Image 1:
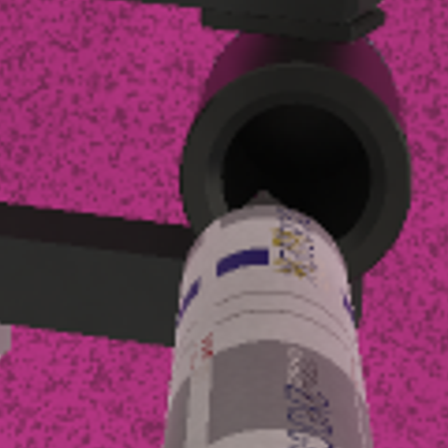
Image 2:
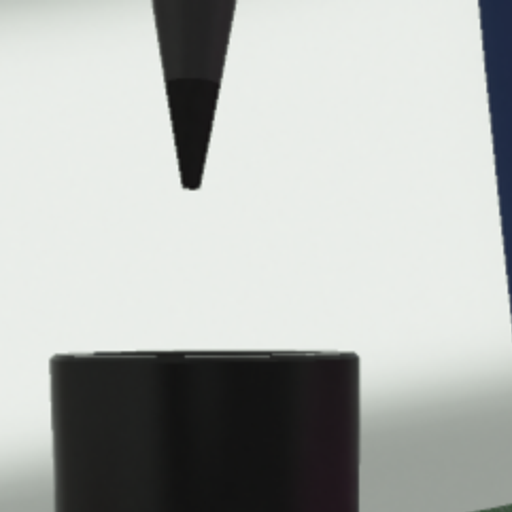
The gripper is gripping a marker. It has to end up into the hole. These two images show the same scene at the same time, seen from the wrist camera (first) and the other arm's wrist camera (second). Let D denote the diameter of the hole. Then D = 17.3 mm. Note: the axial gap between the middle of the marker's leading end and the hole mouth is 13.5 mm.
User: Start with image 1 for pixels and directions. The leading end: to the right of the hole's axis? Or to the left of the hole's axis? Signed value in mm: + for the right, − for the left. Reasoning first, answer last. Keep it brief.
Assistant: Leading end at (263, 197), hole at (296, 182)
Gap along the axis ≈ 13.5 mm
Pushed straight in, it lands at (267, 172)
Its miss has a component of 28.8 px to the left
Scale that way ≈ 8.76 px/mm
Offset = 28.8 / 8.76 = 3.3 mm
=> -3.3

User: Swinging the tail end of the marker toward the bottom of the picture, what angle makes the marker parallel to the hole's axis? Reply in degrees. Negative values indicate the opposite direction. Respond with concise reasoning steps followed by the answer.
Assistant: Leading end at (263, 197)
50 mm back along its center line: (266, 348)
If it were straight, that would be at (245, 329)
The difference has a component of 19.3 px toward the bottom of the picture
At about 11.56 px/mm, that's 19.3 / 11.56 = 1.7 mm
Its tail end leans asin(1.7 / 50) = 2° that way, so its leading end points toward the top of the picture
=> -2

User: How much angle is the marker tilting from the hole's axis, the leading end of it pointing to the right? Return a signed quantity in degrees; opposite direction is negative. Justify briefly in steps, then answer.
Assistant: Leading end at (263, 197)
50 mm back along its center line: (266, 348)
If it were straight, that would be at (245, 329)
The difference has a component of 21.0 px to the right
At about 11.99 px/mm, that's 21.0 / 11.99 = 1.8 mm
Its tail end leans asin(1.8 / 50) = 2° that way, so its leading end points to the left
=> -2

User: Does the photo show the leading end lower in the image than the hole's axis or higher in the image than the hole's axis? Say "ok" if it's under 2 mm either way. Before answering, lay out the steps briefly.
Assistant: Leading end at (263, 197), hole at (296, 182)
Gap along the axis ≈ 13.5 mm
Pushed straight in, it lands at (267, 172)
Its miss has a component of 10.8 px toward the top of the picture
Scale that way ≈ 8.75 px/mm
Offset = 10.8 / 8.75 = 1.2 mm
=> ok
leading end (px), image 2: (191, 188)
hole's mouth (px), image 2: (205, 352)
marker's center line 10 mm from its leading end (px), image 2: (193, 61)
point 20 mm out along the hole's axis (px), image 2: (202, 113)
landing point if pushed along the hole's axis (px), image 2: (193, 353)
